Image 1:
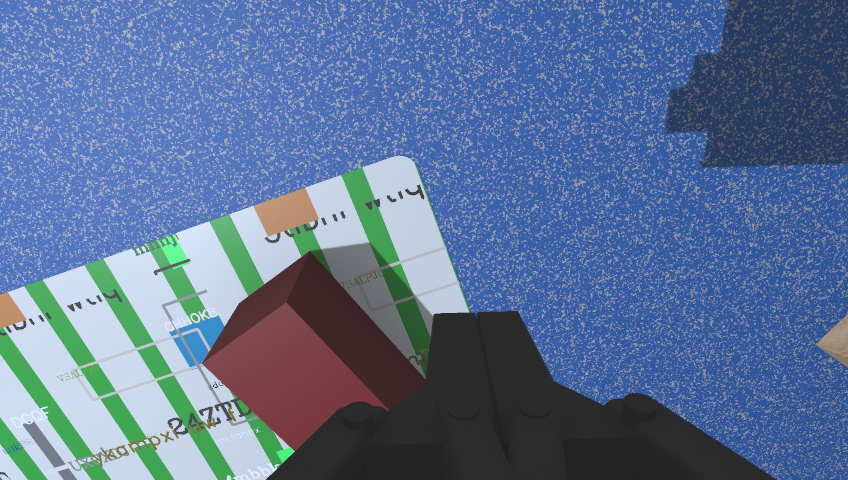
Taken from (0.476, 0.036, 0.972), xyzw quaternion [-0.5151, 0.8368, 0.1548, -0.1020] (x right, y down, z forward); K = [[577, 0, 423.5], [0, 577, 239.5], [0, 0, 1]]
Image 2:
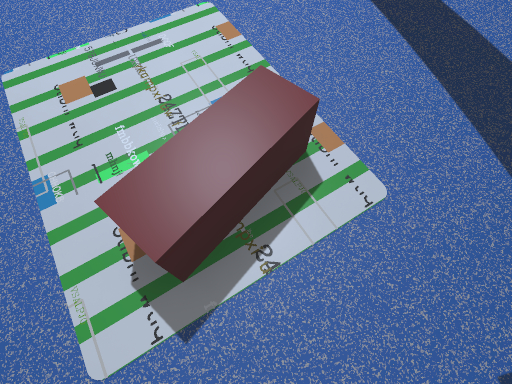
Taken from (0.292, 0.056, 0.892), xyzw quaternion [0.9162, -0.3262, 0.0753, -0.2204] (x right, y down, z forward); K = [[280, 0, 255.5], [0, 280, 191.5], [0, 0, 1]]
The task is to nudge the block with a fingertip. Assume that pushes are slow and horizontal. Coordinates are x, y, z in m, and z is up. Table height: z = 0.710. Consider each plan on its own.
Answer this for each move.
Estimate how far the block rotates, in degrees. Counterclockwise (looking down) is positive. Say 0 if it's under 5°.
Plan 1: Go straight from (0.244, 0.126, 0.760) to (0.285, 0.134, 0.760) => 0
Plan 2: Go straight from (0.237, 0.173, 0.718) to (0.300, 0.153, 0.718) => 6
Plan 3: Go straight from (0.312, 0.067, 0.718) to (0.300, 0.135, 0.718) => -40
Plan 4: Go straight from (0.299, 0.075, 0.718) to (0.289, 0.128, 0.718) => -34
